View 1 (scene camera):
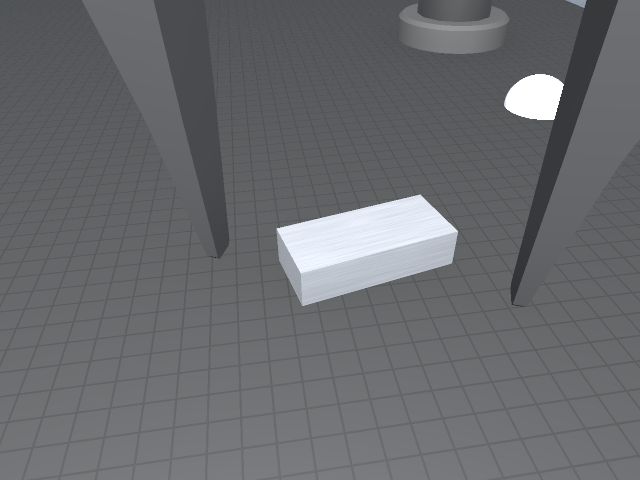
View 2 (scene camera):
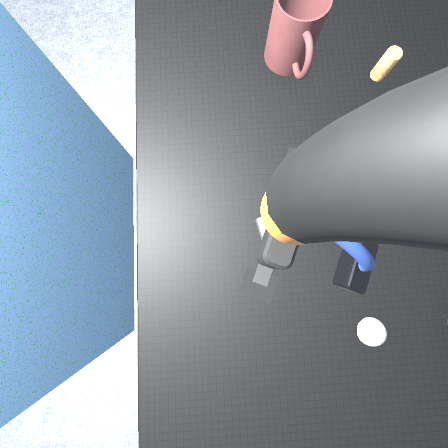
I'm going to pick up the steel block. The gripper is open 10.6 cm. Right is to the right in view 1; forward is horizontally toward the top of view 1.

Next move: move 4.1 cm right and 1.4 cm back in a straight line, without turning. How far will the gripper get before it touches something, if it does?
About 2.2 cm
